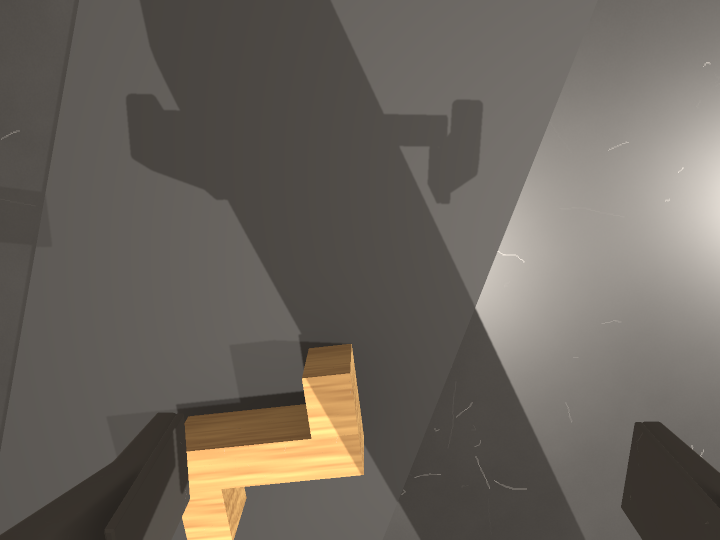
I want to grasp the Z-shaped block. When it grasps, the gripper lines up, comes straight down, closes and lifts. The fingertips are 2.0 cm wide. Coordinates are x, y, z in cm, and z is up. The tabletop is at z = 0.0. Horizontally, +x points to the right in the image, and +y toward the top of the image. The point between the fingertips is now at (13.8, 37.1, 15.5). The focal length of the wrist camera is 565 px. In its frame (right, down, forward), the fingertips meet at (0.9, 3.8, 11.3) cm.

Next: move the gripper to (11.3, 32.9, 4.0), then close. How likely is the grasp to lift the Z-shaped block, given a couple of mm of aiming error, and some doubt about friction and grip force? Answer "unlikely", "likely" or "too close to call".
unlikely

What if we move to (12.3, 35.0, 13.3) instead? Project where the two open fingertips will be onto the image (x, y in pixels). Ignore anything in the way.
(161, 476) and (516, 483)

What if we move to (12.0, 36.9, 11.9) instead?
(162, 383) and (495, 389)

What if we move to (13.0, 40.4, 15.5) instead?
(129, 298) and (605, 307)

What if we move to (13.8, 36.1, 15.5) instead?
(191, 499) and (620, 507)

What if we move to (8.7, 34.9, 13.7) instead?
(7, 489) and (370, 496)

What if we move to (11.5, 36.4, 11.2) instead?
(151, 386) and (469, 392)

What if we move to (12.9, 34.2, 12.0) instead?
(201, 474) and (522, 480)

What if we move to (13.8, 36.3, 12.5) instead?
(225, 414) and (569, 420)
